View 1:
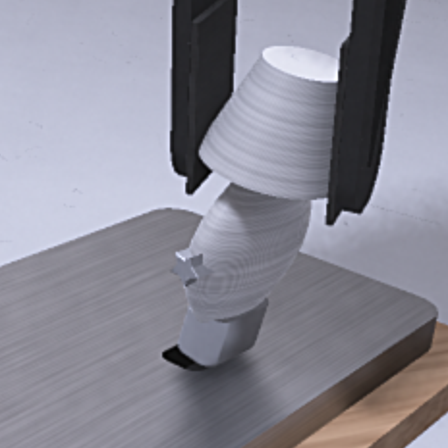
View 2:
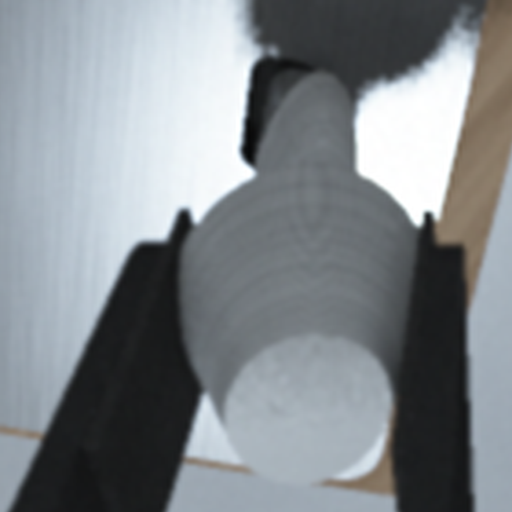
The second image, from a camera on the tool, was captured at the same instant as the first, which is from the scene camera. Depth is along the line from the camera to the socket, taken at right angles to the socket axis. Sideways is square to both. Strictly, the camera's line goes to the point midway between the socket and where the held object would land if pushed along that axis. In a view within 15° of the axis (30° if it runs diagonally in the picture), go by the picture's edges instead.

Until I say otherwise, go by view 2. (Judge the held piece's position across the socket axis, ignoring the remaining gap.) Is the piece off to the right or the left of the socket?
It's off to the right.

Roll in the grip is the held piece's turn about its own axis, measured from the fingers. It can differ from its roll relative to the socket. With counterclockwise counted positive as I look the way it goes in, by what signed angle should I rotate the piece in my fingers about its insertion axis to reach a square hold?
16°

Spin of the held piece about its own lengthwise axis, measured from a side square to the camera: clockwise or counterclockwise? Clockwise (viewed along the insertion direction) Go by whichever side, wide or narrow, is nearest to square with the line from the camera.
clockwise

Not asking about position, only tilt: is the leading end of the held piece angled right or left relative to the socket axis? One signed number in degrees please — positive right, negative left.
-9

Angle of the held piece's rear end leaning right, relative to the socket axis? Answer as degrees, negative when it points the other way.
9

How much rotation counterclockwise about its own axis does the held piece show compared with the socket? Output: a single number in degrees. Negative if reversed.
-2

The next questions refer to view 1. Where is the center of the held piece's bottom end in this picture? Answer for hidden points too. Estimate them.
[216, 345]

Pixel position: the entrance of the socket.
[202, 350]

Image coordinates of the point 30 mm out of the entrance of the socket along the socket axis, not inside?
[224, 197]

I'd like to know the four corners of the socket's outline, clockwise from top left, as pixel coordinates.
[155, 355], [207, 328], [247, 345], [196, 374]

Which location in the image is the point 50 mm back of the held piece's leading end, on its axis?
[296, 96]

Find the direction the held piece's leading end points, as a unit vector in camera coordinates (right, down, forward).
[-0.23, 0.90, 0.37]

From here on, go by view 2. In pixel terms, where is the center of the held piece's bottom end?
[296, 128]

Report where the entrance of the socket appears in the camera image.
[278, 118]

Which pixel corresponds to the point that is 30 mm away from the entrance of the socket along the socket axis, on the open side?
[233, 232]

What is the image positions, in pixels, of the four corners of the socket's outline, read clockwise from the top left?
[251, 50], [322, 66], [303, 182], [235, 168]

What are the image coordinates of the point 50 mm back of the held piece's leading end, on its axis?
[306, 369]

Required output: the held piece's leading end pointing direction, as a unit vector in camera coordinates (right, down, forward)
[-0.19, -0.53, 0.83]

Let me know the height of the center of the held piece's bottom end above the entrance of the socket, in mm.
2.1 mm

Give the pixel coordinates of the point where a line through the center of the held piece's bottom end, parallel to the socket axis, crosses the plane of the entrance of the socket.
[298, 121]

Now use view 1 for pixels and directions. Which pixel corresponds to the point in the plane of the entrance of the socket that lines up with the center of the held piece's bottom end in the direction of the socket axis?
[214, 355]

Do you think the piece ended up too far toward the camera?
Yes

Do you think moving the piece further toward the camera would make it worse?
Yes
